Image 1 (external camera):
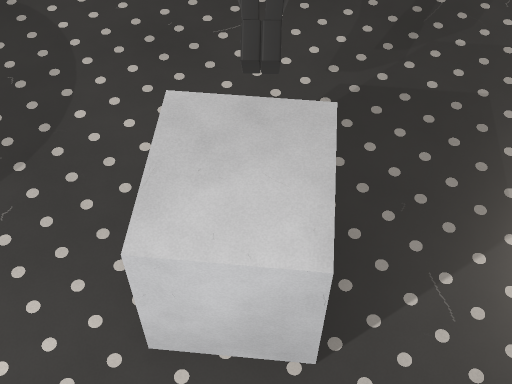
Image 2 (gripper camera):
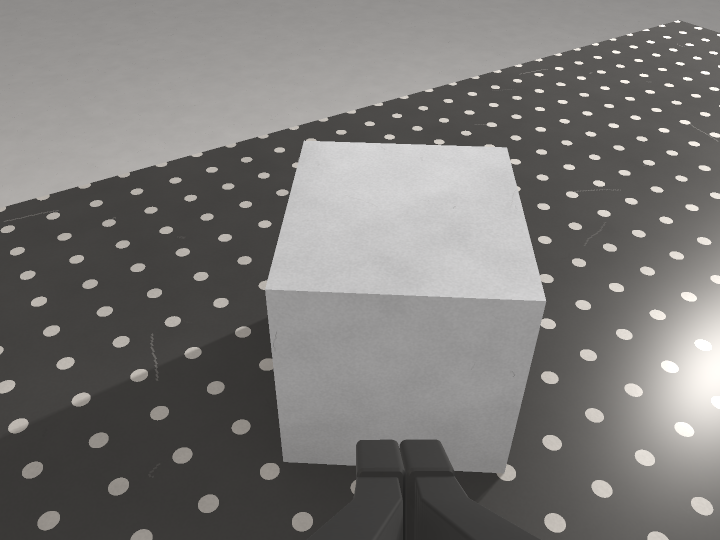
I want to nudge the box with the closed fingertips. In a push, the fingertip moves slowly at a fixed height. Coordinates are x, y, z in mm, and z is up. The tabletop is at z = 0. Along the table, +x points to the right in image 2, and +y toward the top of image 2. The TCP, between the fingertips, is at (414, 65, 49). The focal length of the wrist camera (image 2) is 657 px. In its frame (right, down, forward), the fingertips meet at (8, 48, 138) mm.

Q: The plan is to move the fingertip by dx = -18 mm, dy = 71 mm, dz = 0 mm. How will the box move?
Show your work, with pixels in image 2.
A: The push goes from (398, 497) to (325, 282).
In image 2, it goes mostly up.
The center of mass is at (399, 298). Projected to the push's height, it's at (401, 263).
The push's line passes left of the center of mass.
Pushing up, left of the center of mass, turns it clockwise.
Answer: It slides, and turns clockwise by about 20° (seen from above).

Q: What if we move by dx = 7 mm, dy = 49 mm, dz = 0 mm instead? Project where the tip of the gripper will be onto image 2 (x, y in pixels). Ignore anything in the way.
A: (418, 335)

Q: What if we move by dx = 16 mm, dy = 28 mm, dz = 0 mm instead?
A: (460, 396)
